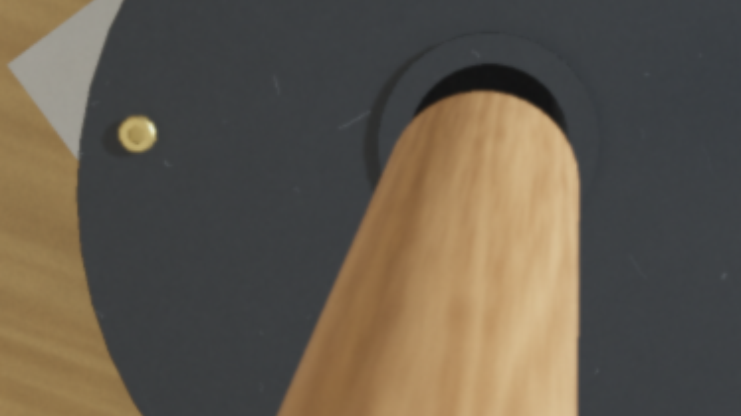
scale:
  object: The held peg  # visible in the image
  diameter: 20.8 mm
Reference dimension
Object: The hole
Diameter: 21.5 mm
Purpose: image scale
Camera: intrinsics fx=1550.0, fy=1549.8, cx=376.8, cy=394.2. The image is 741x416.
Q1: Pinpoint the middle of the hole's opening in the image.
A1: (488, 145)
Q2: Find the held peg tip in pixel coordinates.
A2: (483, 181)
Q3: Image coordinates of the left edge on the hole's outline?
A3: (407, 145)
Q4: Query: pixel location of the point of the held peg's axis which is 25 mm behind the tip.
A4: (467, 253)
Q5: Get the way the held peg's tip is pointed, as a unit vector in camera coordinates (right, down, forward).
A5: [0.12, -0.40, 0.91]
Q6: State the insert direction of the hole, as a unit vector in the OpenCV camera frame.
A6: [0.04, -0.30, 0.95]
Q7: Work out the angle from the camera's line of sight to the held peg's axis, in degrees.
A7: 16°
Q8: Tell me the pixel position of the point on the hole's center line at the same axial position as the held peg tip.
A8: (497, 194)
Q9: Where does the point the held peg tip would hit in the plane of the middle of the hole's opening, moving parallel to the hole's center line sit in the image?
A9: (476, 134)
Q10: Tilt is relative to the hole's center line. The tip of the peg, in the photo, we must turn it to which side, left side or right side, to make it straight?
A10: left
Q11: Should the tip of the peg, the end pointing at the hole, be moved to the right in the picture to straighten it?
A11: No
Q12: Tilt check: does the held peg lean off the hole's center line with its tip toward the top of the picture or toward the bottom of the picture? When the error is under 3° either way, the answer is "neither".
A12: up
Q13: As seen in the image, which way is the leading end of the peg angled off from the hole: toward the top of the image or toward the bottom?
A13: top
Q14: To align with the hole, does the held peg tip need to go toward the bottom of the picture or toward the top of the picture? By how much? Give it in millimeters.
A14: down, 1 mm
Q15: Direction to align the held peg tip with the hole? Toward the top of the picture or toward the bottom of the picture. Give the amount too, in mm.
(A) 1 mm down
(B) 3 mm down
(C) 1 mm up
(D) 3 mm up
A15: A
